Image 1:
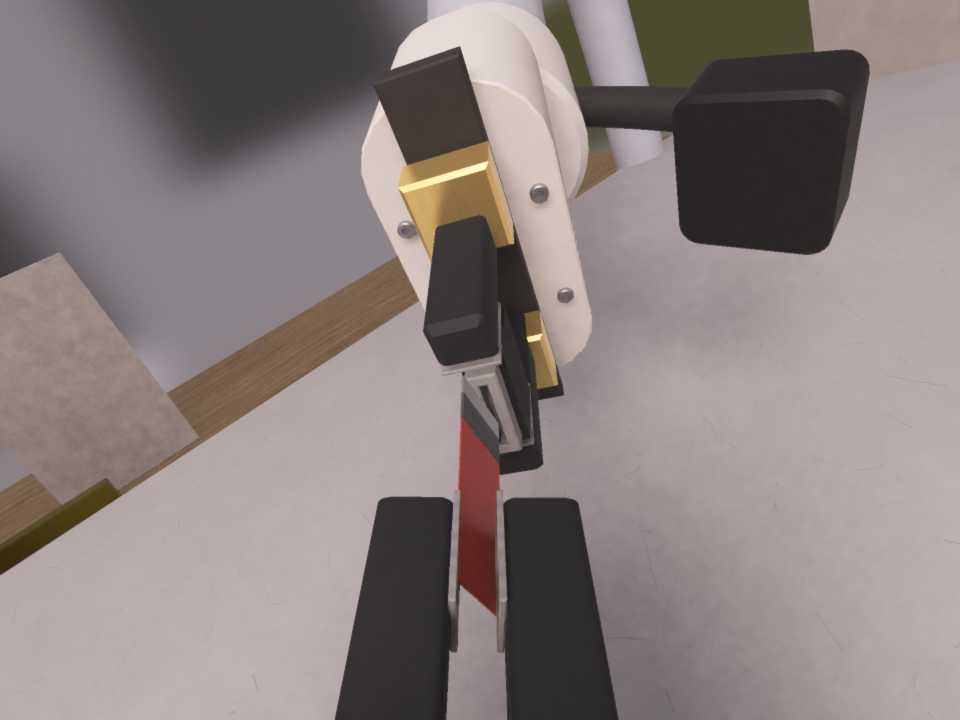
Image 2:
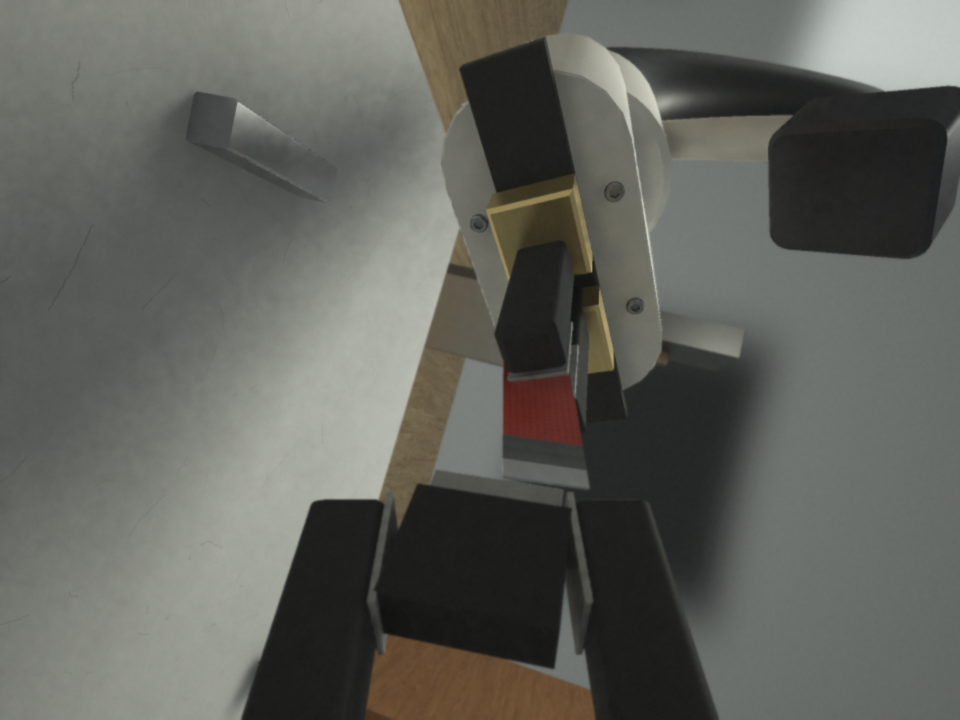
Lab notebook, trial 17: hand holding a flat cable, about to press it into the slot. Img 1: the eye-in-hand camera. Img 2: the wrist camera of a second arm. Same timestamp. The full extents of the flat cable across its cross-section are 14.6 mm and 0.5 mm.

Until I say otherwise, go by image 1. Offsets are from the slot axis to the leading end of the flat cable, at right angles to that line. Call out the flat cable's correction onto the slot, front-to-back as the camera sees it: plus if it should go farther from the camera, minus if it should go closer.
+6.7 mm
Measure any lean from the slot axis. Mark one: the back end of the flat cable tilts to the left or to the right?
right
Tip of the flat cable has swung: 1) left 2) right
1
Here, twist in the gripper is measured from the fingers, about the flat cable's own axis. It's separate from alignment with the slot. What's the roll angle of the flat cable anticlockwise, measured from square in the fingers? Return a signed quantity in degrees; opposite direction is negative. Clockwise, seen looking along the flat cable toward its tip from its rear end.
27
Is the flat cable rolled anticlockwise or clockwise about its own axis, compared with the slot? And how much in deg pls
Anticlockwise, 9°
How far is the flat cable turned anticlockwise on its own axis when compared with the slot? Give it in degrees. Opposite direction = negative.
9
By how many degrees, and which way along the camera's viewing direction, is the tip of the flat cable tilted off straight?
9° toward the camera
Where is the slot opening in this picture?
(493, 417)
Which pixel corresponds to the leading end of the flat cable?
(480, 401)
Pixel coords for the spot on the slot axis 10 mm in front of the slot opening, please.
(491, 451)
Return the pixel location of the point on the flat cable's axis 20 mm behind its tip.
(480, 490)
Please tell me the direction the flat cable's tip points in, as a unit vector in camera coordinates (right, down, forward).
[0.00, -0.68, 0.74]
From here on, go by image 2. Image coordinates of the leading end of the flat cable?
(545, 483)
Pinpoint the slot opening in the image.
(498, 491)
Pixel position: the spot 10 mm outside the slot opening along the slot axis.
(508, 449)
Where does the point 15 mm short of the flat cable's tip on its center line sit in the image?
(541, 422)
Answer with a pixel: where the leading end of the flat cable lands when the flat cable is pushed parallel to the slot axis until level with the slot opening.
(543, 500)
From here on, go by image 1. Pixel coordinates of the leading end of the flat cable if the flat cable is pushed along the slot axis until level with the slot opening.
(482, 389)
